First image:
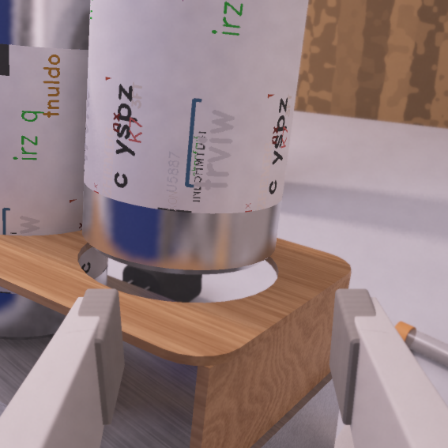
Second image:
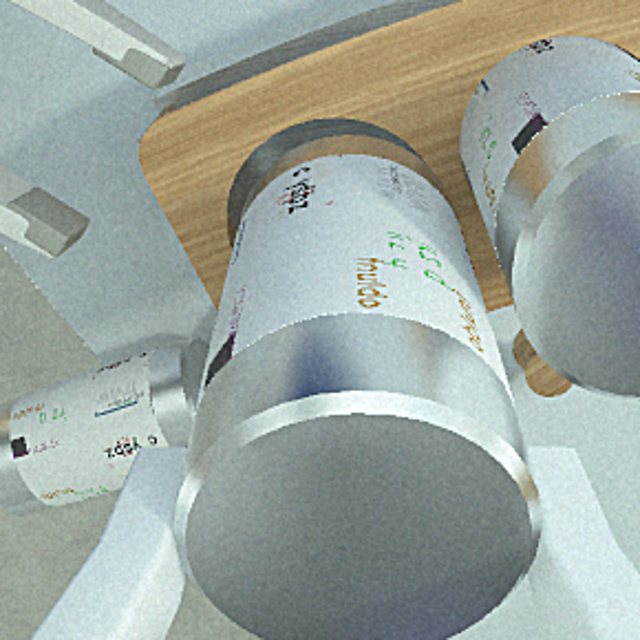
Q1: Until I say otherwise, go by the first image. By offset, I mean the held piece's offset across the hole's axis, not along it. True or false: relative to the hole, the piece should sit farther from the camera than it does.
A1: False
